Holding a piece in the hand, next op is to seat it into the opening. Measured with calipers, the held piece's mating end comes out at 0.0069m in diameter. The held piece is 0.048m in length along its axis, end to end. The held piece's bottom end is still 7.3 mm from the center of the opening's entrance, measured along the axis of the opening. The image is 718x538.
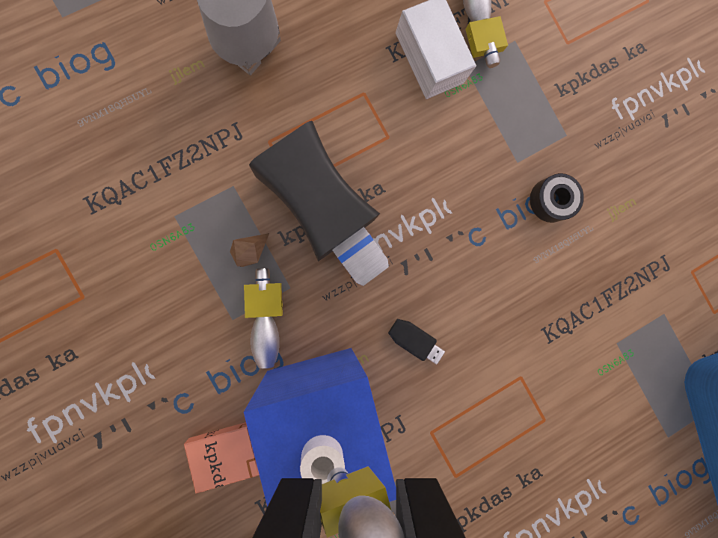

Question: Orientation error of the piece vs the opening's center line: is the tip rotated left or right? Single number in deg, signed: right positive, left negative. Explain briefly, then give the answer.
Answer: Tip at (337, 477)
30 mm back along its center line: (363, 524)
If it were straight, that would be at (343, 535)
The difference has a component of 21.2 px right
At about 4.26 px/mm, that's 21.2 / 4.26 = 5.0 mm
Its tail end leans asin(5.0 / 30) = 10° that way, so its tip points left
Answer: -10

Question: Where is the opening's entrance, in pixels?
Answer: (322, 468)

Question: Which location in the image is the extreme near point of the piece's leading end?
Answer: (336, 468)

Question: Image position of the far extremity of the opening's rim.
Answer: (323, 480)

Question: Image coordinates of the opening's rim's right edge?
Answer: (334, 466)

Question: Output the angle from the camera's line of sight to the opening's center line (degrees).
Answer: 23

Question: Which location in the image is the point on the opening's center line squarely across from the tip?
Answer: (322, 478)

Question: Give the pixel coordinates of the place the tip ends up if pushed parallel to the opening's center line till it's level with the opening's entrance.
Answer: (336, 467)
